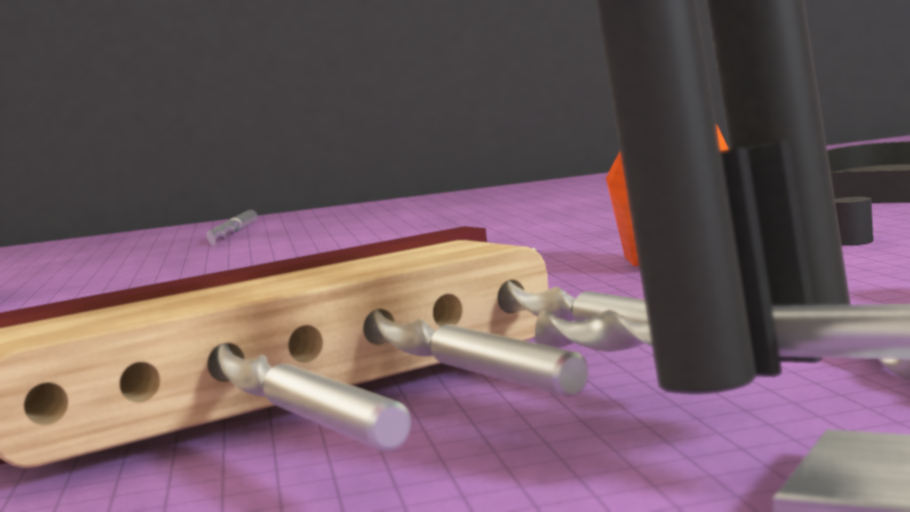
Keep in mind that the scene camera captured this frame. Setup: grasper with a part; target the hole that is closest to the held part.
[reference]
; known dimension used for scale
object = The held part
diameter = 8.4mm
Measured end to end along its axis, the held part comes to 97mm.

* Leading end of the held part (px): [541, 330]
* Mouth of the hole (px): [447, 311]
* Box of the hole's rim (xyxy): [432, 293, 462, 328]
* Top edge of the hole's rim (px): [451, 293]
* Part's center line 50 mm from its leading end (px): [713, 330]
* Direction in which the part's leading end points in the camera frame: [-0.55, 0.05, 0.83]
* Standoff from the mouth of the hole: 38 mm
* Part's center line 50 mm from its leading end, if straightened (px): [710, 364]
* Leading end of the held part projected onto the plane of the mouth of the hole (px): [447, 311]
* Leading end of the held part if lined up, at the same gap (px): [541, 330]
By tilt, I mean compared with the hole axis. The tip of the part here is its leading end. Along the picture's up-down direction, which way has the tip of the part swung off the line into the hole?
Downward
